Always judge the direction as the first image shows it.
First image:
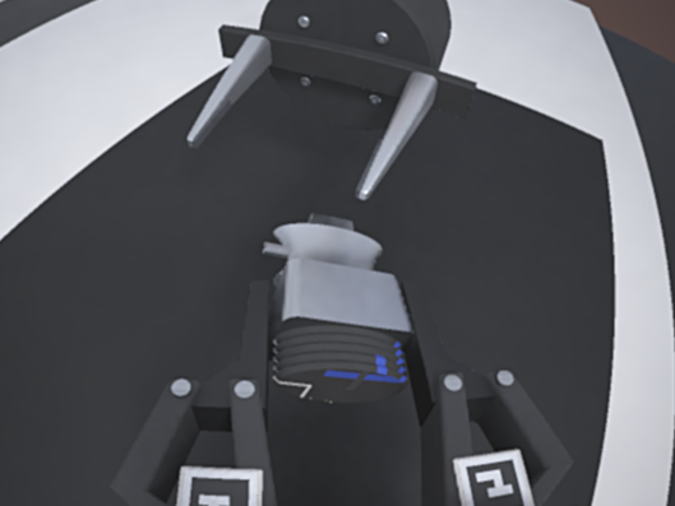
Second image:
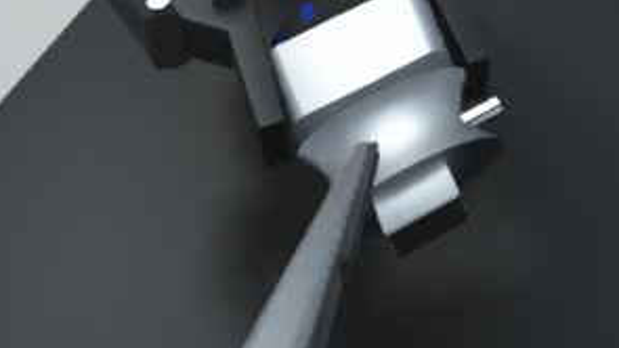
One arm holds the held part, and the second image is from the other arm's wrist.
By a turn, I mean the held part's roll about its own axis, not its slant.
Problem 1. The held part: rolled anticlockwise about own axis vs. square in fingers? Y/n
No
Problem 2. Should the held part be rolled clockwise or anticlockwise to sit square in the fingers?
Anticlockwise
